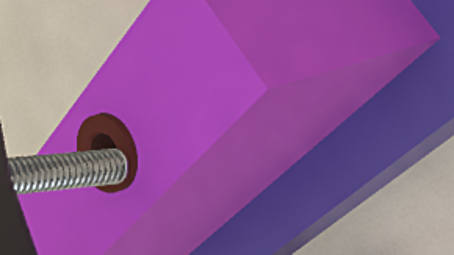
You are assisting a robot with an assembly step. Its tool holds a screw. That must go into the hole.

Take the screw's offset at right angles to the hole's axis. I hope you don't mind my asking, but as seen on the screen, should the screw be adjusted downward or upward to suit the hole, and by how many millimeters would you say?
Upward, 3.4 mm

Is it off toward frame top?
No

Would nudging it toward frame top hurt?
No

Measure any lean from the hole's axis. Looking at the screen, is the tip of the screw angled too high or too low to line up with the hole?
Too low

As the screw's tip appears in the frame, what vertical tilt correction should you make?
Tip tilted up

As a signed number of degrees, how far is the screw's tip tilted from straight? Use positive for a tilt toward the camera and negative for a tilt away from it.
-4°

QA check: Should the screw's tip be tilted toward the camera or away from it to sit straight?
The tip should be tilted 4° toward the camera.

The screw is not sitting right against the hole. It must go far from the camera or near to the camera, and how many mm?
Far from the camera, by 4.3 mm.
